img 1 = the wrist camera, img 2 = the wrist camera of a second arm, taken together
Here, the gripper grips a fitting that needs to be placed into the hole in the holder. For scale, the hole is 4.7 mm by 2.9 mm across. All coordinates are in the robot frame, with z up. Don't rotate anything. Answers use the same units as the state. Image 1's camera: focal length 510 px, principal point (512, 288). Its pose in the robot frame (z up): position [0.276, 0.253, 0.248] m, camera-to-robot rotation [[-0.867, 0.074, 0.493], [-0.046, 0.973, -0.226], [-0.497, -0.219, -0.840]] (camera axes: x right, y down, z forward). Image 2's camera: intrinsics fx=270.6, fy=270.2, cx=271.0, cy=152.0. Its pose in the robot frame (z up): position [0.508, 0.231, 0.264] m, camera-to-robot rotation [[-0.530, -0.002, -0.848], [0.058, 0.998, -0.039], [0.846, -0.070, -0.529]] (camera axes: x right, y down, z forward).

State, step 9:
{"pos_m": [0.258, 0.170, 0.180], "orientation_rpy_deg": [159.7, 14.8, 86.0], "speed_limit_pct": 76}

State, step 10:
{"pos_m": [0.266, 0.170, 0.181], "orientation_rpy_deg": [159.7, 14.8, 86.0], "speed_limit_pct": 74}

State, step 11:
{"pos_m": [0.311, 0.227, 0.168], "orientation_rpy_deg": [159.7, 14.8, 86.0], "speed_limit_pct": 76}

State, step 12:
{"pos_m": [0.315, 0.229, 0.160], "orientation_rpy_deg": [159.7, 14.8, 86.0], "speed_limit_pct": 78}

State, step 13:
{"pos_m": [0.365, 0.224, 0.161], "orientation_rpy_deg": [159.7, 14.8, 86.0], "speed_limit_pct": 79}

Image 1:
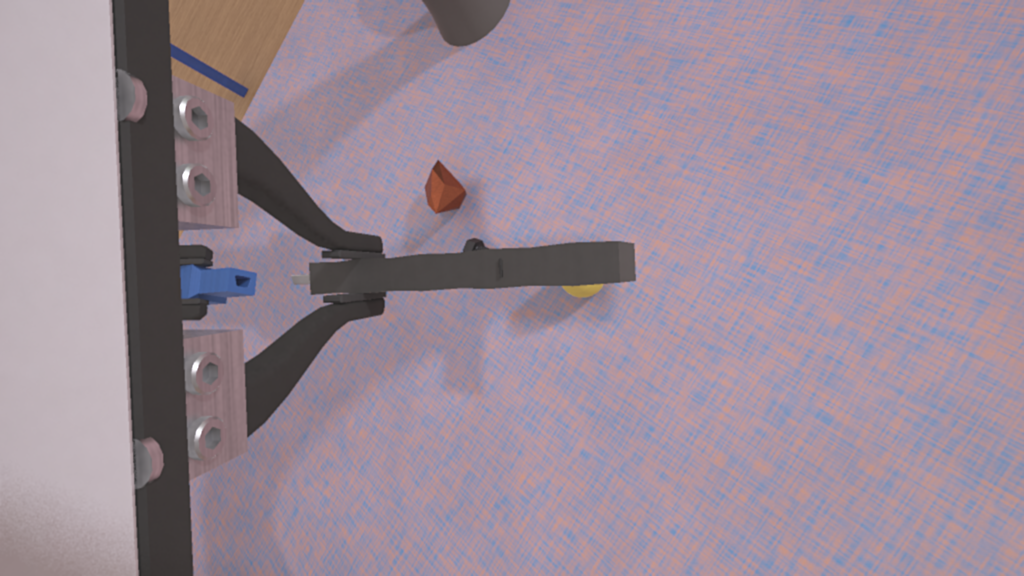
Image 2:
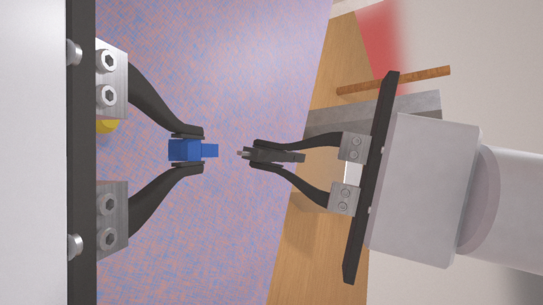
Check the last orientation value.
[159.7, 14.8, 86.0]
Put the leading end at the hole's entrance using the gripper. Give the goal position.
[0.387, 0.223, 0.162]
